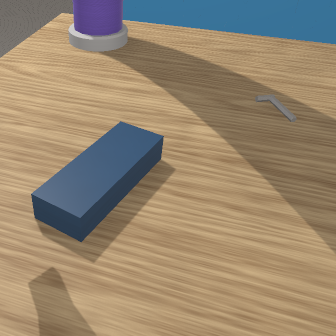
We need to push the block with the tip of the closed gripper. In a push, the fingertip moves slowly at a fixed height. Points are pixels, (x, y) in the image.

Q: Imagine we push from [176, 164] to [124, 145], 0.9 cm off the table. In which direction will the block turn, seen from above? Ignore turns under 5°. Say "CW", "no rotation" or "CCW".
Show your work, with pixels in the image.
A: In the image, it goes mostly left.
The center of mass is at [103, 174].
The push's line passes above the center of mass.
Pushing left, above the center of mass, turns it counterclockwise.
Answer: CCW
